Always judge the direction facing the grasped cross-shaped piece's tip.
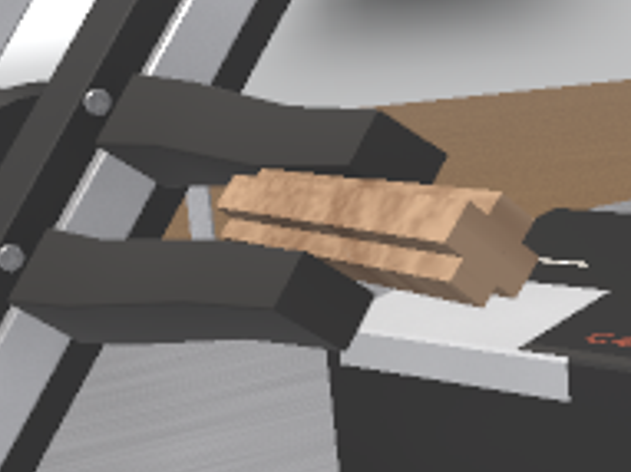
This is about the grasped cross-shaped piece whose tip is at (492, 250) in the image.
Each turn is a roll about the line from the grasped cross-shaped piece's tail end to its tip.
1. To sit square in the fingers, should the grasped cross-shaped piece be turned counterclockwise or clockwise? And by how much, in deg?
counterclockwise, 4°
